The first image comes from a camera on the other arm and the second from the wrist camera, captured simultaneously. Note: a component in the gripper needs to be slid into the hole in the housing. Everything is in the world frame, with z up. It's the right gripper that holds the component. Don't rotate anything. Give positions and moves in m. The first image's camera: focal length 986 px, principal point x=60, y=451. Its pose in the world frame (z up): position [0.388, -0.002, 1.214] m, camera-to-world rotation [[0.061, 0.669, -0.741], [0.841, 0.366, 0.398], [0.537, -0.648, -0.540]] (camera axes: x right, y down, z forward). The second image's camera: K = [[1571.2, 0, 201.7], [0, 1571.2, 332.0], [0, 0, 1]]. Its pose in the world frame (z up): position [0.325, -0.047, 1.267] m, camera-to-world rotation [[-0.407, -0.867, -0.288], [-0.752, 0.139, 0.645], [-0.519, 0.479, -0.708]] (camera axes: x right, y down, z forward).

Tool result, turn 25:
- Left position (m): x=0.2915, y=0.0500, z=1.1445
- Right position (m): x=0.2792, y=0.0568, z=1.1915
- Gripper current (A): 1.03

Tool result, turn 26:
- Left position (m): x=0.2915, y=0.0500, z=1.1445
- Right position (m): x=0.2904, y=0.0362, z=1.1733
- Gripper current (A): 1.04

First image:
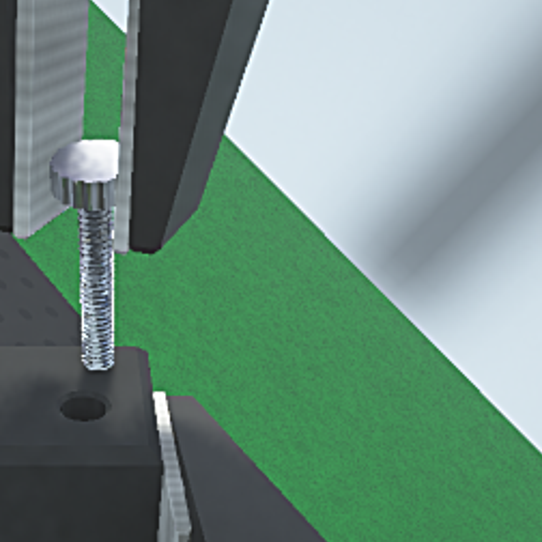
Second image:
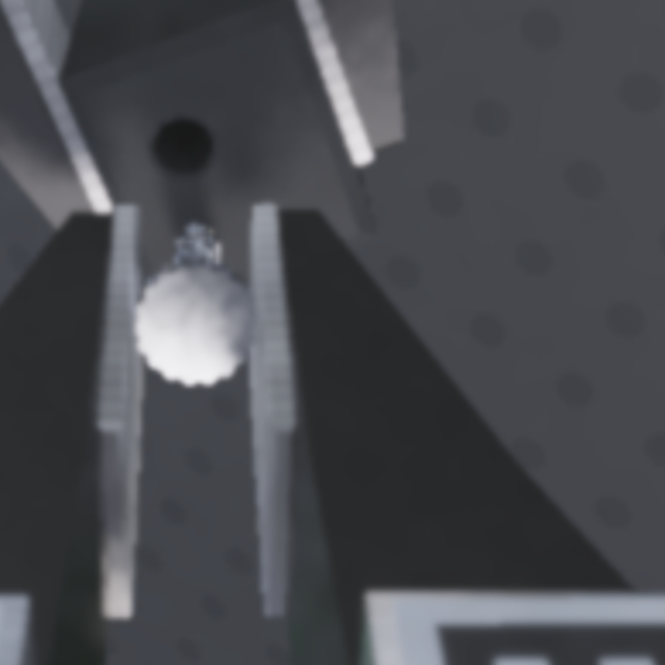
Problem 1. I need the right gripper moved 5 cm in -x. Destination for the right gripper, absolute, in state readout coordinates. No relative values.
x=0.2404, y=0.0362, z=1.1733
